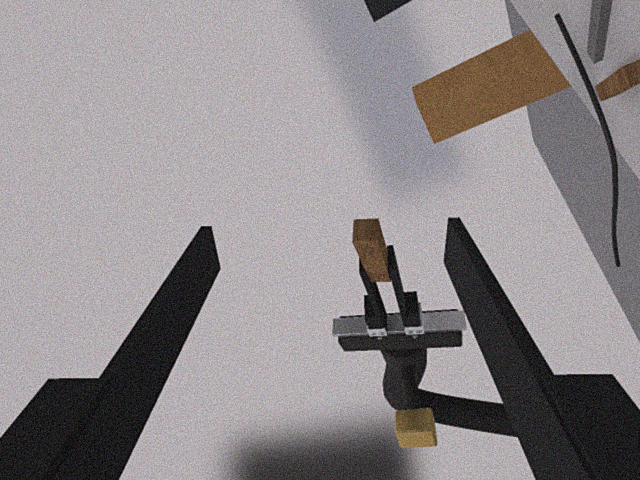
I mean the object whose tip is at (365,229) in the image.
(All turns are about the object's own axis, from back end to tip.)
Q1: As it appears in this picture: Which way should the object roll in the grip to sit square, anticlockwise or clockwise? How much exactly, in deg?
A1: 5° anticlockwise
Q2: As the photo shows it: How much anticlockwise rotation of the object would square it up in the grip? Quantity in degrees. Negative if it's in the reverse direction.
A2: 5
